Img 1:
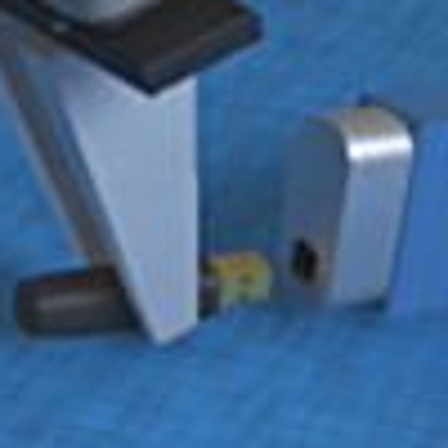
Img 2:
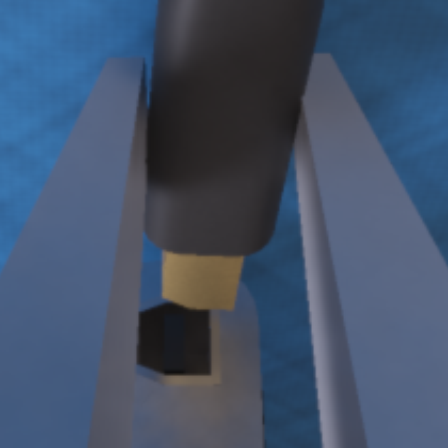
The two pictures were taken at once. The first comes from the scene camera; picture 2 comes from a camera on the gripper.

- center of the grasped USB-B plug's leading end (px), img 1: (261, 276)
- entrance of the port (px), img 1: (304, 262)
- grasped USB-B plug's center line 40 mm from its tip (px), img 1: (73, 303)
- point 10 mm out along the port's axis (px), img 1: (259, 269)
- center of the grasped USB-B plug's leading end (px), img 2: (197, 275)
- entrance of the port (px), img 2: (174, 337)
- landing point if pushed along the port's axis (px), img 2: (196, 311)
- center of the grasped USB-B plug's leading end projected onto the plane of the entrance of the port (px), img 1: (294, 271)
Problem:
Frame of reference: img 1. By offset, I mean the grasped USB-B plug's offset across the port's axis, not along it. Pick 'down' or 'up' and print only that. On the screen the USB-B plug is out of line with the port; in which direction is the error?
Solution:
down
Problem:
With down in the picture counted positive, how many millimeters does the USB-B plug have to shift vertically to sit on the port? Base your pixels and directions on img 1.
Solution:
-1.5 mm
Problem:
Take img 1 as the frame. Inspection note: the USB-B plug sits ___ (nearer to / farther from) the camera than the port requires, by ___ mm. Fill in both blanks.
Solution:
Farther from, 3.6 mm
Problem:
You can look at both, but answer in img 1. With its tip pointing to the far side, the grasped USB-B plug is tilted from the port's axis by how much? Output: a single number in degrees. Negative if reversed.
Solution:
-4
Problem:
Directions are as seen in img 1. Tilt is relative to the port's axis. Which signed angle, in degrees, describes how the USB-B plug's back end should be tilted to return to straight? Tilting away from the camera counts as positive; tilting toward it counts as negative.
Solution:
-4°
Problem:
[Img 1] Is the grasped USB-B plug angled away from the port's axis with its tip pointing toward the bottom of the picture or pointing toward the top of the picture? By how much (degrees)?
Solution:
down, 1 degree
